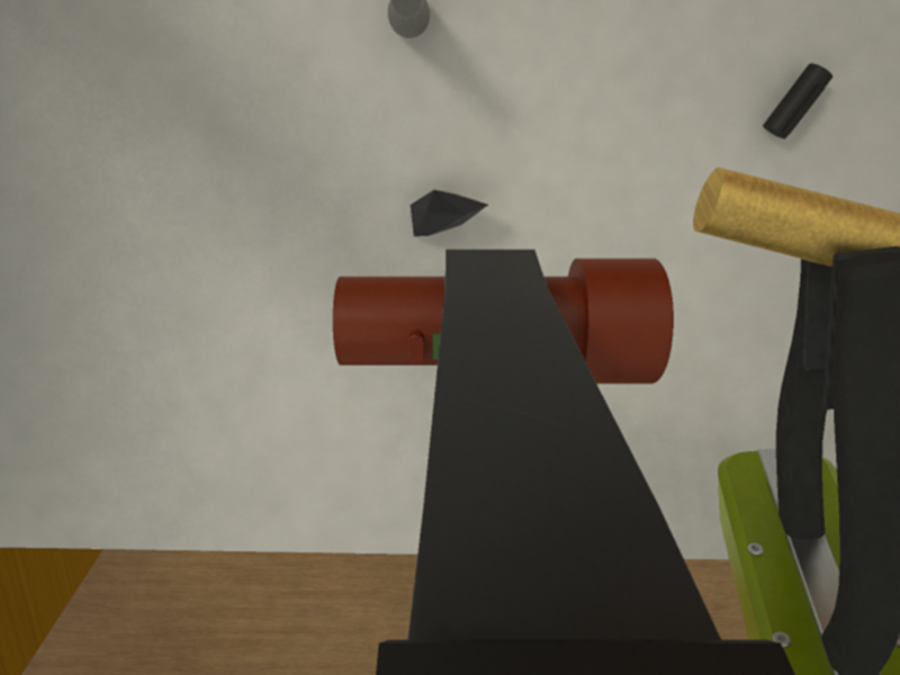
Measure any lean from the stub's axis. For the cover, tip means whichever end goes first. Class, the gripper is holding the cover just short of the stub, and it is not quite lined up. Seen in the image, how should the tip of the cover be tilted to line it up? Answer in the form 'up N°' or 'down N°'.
down 14°
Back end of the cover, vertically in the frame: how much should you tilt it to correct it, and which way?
14°, up
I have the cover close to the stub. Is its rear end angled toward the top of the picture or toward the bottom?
Bottom
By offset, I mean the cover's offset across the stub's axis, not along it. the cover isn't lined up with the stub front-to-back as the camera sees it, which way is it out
forward, toward the camera
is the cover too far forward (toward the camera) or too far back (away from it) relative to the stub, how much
too far forward, 19.1 mm
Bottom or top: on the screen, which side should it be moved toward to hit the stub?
top
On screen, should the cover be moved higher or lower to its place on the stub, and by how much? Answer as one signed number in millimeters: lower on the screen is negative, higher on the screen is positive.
+27.6 mm
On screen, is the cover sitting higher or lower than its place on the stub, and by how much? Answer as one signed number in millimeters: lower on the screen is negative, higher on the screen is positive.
-27.6 mm
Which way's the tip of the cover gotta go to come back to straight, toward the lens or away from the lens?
Toward
